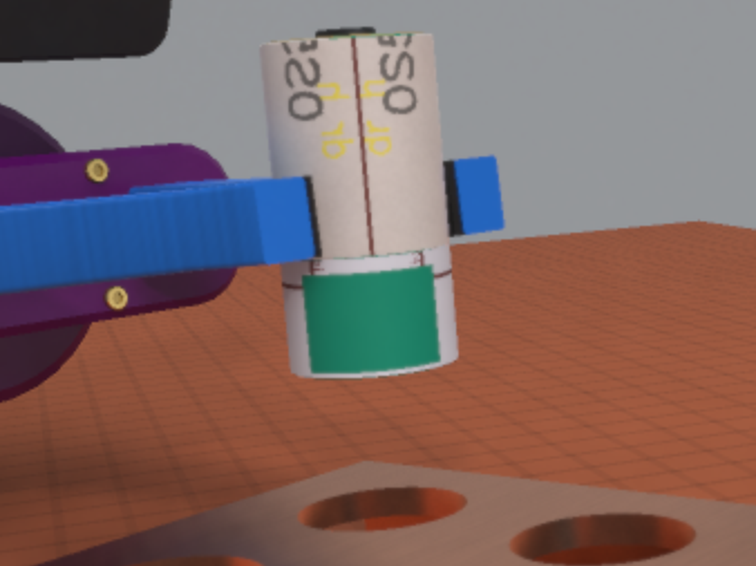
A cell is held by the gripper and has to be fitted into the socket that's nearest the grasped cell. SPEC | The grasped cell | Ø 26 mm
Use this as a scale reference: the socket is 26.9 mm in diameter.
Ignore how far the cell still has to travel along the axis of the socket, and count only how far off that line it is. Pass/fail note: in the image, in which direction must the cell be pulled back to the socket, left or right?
Left
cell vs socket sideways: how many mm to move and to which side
0.8 mm, left
